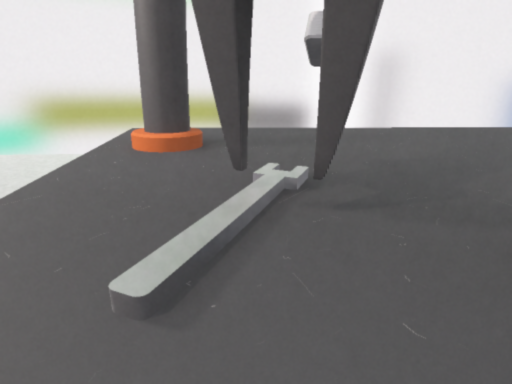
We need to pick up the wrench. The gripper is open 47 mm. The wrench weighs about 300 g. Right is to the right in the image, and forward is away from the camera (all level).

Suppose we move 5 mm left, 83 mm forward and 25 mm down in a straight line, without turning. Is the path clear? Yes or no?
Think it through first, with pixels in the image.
Path of the gripper's tip: (278, 173) to (266, 176)
Height above the table: 24 mm to -2 mm
After 52 mm, a finger hits the wrench at (299, 175).
Answer: No
